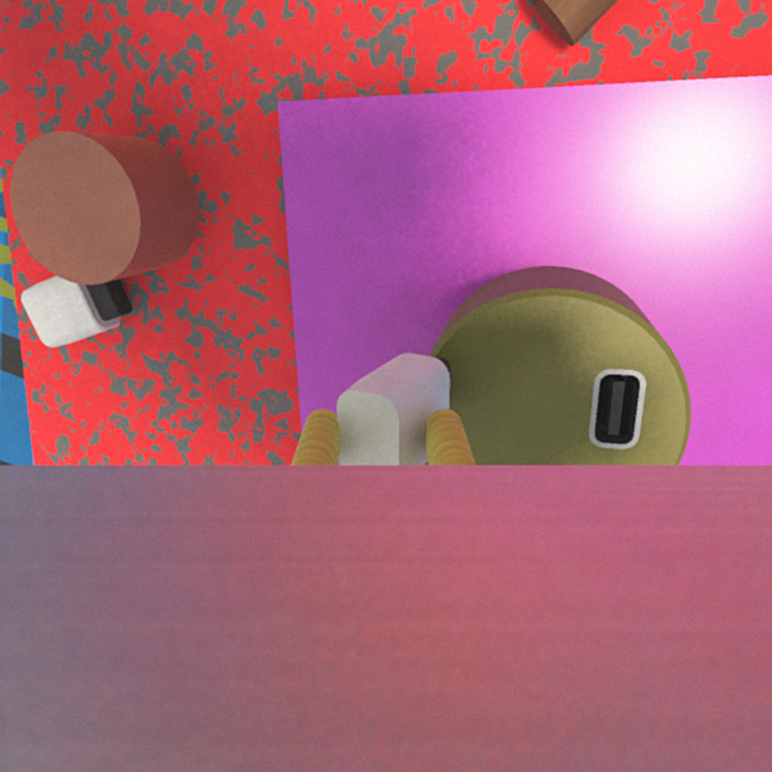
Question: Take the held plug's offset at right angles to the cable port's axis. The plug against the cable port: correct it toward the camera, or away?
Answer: away
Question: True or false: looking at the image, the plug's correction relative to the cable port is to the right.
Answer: True
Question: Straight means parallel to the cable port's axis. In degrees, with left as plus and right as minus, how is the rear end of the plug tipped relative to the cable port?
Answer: +15°
